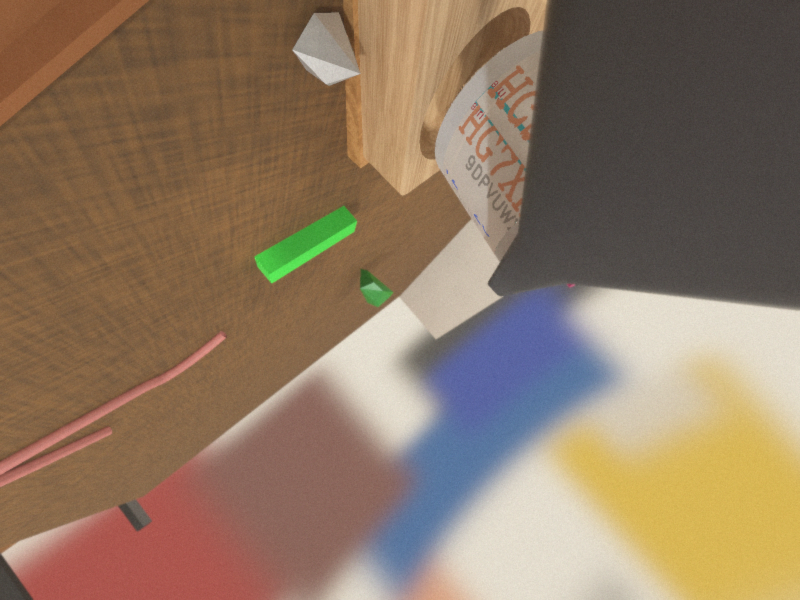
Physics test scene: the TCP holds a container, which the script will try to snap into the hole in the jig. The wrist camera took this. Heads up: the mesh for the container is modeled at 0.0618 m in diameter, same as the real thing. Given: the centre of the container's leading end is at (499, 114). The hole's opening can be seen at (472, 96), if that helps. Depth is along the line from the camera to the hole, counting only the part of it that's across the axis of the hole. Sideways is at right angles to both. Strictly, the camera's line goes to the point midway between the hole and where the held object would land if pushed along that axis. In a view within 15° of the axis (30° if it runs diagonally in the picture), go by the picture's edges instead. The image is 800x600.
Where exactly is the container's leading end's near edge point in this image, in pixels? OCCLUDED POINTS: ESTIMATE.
(467, 80)

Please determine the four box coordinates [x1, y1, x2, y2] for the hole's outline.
[419, 7, 530, 159]

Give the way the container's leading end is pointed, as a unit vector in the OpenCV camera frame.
[-0.44, -0.86, 0.27]

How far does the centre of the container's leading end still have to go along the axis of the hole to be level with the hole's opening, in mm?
17 mm

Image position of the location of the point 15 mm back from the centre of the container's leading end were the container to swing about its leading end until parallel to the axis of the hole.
(525, 138)

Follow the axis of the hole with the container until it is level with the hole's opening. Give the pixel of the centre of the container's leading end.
(470, 89)

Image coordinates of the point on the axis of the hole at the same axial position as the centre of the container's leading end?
(499, 121)

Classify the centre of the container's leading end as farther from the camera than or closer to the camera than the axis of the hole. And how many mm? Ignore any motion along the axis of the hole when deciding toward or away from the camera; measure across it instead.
Closer, 6 mm

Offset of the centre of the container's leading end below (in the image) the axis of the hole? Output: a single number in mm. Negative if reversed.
-2

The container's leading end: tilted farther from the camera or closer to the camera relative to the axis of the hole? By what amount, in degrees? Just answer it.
Farther, 14 deg

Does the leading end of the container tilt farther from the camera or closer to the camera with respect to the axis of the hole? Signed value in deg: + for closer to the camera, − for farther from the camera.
-14

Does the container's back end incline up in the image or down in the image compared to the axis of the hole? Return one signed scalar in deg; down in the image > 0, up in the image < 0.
8
